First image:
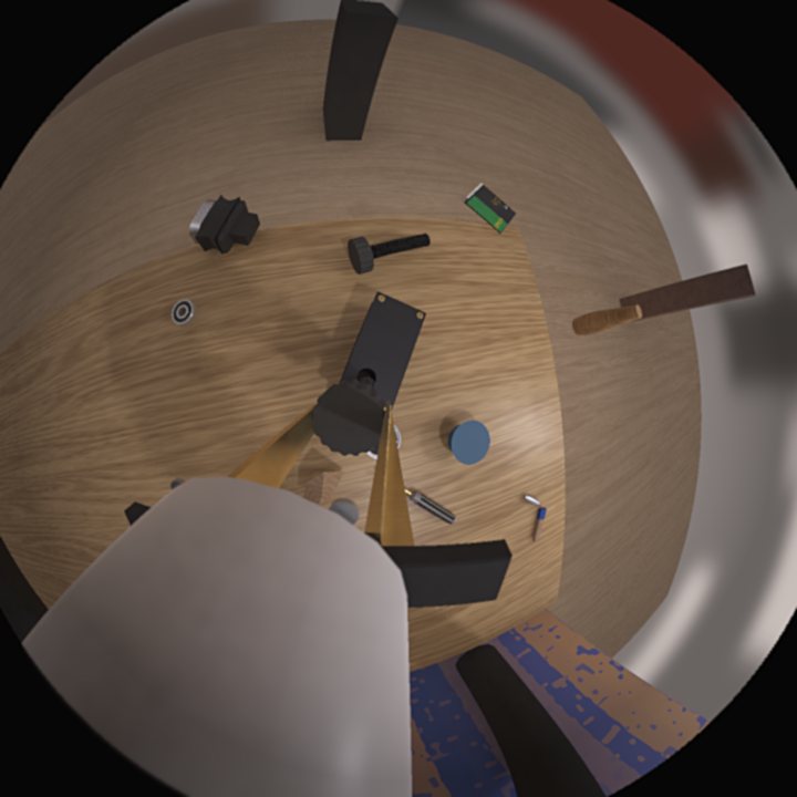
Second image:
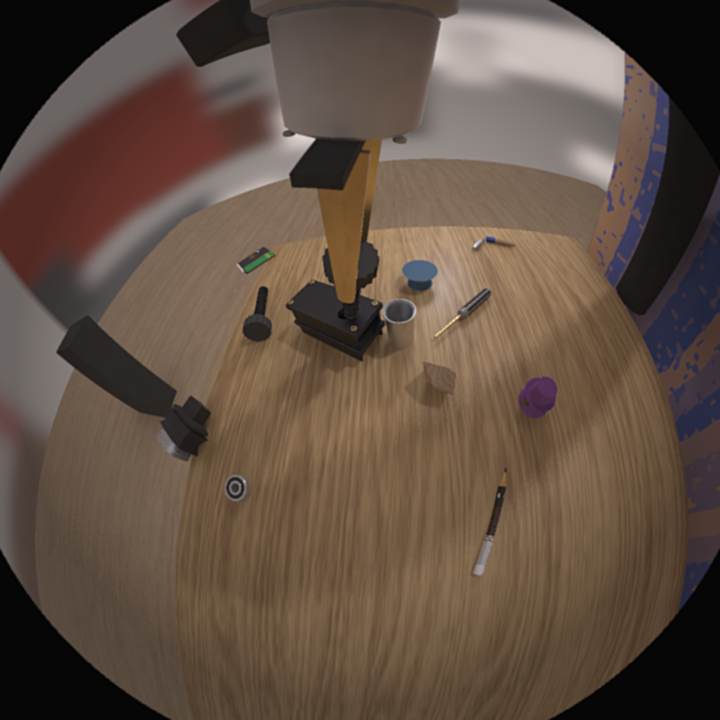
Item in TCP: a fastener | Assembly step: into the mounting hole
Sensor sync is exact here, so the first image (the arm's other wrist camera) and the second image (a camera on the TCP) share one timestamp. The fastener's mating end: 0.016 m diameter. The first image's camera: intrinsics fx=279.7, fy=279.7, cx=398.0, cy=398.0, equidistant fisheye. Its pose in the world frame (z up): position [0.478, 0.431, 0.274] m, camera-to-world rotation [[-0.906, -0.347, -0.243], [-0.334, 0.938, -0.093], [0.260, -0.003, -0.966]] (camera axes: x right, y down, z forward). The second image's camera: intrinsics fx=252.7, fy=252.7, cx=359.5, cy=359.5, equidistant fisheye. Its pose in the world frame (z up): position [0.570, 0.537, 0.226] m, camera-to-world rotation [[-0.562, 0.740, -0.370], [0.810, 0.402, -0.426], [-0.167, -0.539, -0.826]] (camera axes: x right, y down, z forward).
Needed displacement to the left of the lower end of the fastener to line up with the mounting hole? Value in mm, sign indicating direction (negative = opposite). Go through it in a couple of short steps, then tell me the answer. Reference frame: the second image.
Tip at (351, 312), mounting hole at (345, 313)
Gap along the axis ≈ 3.2 mm
Pushed straight in, it lands at (352, 314)
Its miss has a component of 6.1 px to the right
Scale that way ≈ 1.02 px/mm
Offset = 6.1 / 1.02 = 6.0 mm
Answer: 6.0

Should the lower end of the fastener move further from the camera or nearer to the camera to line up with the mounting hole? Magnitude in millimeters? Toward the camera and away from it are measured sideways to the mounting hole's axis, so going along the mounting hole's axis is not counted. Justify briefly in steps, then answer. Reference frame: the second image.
Tip at (351, 312), mounting hole at (345, 313)
Gap along the axis ≈ 3.2 mm
Pushed straight in, it lands at (352, 314)
Its miss has a component of 2.9 px nearer to the camera
Scale that way ≈ 0.72 px/mm
Offset = 2.9 / 0.72 = 4.0 mm
Answer: 4.0 mm further

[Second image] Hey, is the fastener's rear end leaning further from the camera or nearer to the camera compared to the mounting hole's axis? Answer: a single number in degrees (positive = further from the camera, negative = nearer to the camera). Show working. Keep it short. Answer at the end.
If it were straight, the fastener would be seen about 45° from end-on
It's seen about 26° from end-on
Its rear end leans 45 - 26 = 19° nearer to the camera, so its tip points further from the camera
Answer: -19

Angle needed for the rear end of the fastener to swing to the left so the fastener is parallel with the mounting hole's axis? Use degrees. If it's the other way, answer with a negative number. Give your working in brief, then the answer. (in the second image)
Tip at (351, 312)
10 mm back along its center line: (351, 307)
If it were straight, that would be at (349, 304)
The difference has a component of 1.2 px to the right
At about 1.07 px/mm, that's 1.2 / 1.07 = 1.1 mm
Its rear end leans asin(1.1 / 10) = 6° that way, so its tip points to the left
Answer: 6

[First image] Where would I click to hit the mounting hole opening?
(366, 377)

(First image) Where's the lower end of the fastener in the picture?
(366, 386)

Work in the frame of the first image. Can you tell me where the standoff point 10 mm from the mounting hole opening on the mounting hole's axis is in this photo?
(368, 376)

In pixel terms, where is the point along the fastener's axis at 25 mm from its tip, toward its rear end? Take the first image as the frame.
(362, 393)

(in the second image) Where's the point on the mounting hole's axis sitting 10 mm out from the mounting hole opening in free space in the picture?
(343, 306)

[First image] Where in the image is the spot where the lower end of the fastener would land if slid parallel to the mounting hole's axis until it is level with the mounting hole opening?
(365, 386)

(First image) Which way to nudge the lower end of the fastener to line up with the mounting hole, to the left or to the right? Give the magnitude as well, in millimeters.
0.8 mm right

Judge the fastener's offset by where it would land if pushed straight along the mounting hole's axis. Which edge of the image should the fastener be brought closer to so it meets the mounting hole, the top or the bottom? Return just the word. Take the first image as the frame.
top

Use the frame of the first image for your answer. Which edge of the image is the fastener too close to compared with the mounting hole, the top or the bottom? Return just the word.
bottom
